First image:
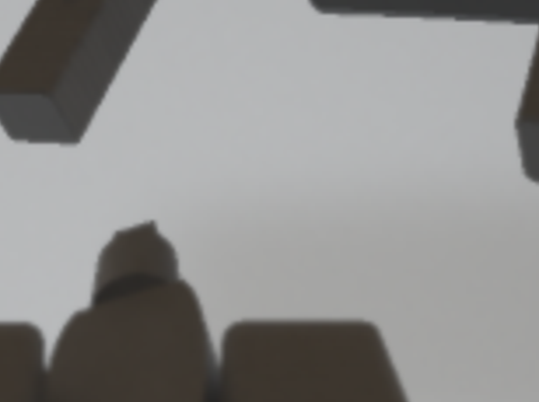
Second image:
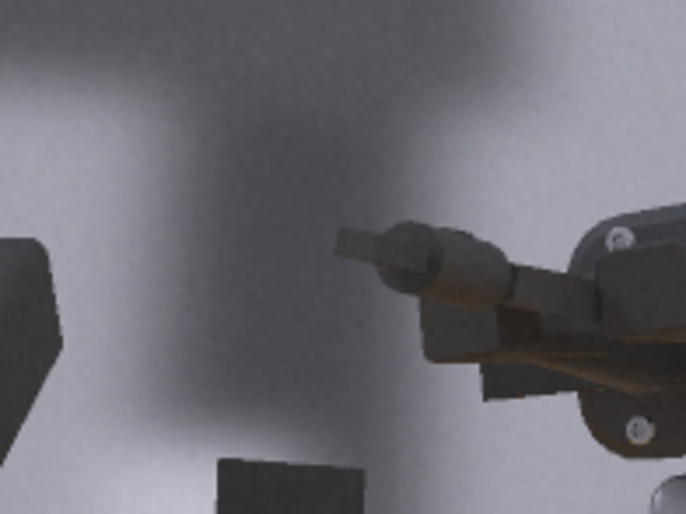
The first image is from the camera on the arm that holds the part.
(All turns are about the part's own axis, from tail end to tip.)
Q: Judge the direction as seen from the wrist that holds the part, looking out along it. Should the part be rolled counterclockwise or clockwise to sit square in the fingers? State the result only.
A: Clockwise

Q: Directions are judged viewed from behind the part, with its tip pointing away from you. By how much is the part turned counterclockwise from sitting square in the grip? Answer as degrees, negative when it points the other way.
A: 18

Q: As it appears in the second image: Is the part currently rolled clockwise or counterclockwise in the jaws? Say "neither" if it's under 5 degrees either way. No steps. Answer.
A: Clockwise

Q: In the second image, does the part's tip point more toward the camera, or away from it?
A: Toward

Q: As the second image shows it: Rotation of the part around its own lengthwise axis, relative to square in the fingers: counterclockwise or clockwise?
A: Clockwise
